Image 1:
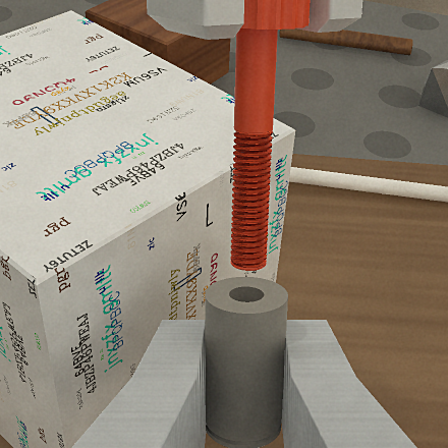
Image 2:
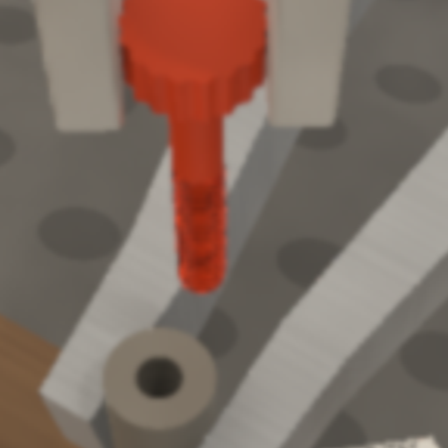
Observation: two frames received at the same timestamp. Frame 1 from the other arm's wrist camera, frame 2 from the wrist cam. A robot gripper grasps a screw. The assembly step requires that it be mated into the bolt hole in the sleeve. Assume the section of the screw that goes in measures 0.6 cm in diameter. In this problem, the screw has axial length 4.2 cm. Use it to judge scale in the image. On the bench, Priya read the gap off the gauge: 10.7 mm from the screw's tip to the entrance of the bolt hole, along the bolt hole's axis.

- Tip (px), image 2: [201, 274]
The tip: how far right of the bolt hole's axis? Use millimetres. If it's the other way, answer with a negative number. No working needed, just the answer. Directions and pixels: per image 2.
6.1
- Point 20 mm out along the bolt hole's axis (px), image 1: [249, 188]
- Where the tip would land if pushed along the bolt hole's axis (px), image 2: [202, 318]
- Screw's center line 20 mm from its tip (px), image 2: [198, 173]
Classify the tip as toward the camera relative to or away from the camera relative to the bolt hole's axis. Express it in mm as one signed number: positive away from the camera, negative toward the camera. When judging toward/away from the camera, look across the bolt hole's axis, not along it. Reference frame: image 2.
8.5
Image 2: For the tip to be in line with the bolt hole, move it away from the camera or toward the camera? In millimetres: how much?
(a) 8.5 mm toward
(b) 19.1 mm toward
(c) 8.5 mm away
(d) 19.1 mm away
a
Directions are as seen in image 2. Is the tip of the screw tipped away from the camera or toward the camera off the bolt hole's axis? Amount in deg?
0 degrees
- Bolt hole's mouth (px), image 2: [159, 377]
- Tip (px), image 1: [248, 263]
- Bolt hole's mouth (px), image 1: [246, 294]
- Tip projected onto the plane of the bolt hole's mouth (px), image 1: [246, 322]
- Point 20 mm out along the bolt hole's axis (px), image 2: [151, 296]
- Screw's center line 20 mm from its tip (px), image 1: [252, 142]
